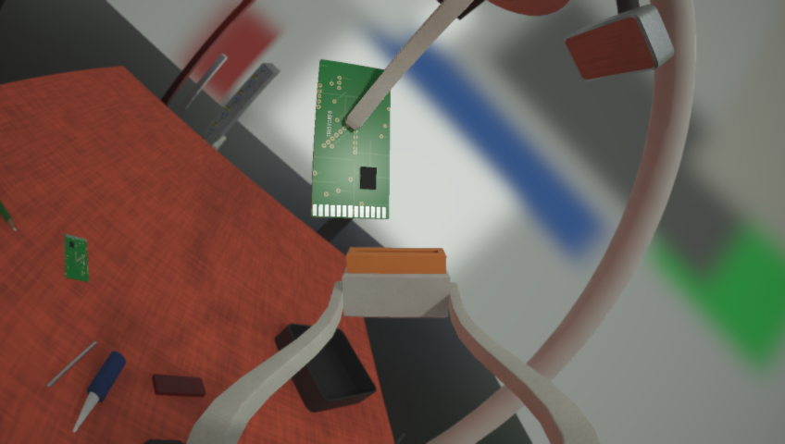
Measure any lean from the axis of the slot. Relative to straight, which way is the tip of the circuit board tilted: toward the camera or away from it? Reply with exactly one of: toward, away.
toward
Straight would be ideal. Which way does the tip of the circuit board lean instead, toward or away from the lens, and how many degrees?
Toward the lens, 14°
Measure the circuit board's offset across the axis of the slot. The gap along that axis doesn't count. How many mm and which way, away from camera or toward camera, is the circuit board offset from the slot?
5 mm toward the camera.
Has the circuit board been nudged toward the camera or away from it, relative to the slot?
Toward it
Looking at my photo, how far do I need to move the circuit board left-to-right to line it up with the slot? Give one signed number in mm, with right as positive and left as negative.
+16 mm
